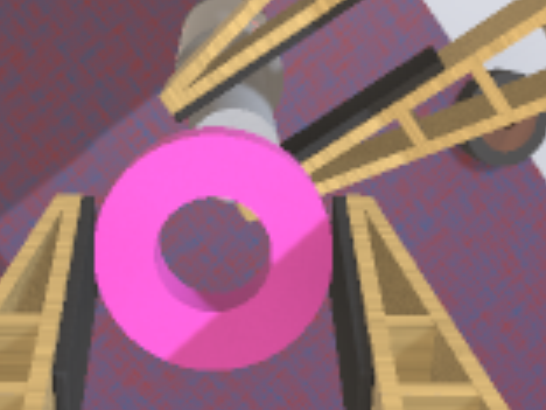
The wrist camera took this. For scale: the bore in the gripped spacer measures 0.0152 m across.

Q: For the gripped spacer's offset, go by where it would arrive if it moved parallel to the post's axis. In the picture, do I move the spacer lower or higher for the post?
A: Move it higher in the picture.

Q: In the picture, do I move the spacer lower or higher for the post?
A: Move it higher in the picture.

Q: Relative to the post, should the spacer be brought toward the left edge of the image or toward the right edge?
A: It should be brought toward the right edge.

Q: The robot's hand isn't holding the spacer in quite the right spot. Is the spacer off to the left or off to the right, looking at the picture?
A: It's off to the left.

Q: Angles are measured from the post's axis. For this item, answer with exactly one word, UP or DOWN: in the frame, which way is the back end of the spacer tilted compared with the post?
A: UP

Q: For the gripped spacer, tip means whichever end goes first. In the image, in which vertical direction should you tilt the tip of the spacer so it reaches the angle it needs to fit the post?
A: Up

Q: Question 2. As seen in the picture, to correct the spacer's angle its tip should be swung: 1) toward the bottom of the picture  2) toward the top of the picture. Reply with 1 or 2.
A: 2
